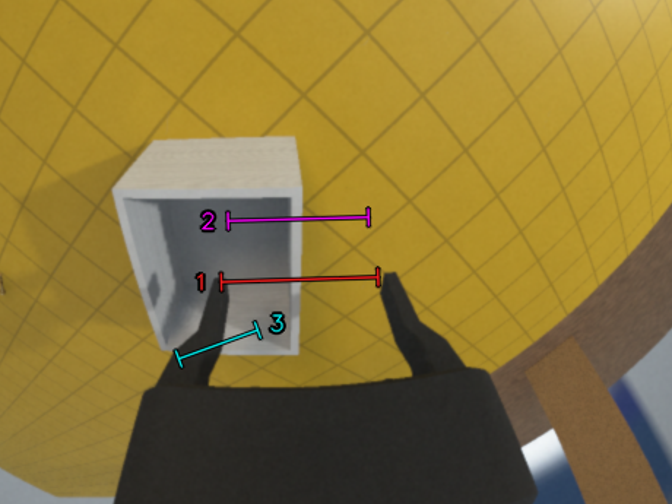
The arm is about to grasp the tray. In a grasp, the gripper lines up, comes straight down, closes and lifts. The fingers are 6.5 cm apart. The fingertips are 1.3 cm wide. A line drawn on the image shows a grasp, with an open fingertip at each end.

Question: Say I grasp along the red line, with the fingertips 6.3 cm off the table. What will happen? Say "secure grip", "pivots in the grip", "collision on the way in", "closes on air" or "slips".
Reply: closes on air
